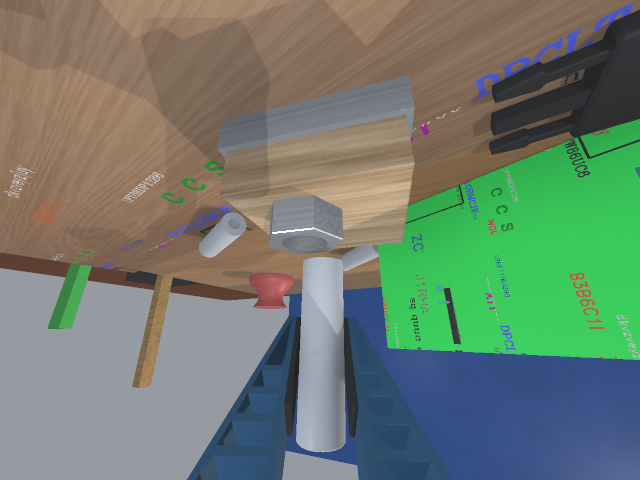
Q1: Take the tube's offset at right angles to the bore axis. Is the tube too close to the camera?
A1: No.
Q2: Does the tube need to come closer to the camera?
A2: Yes.
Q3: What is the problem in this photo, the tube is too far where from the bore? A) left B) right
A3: B
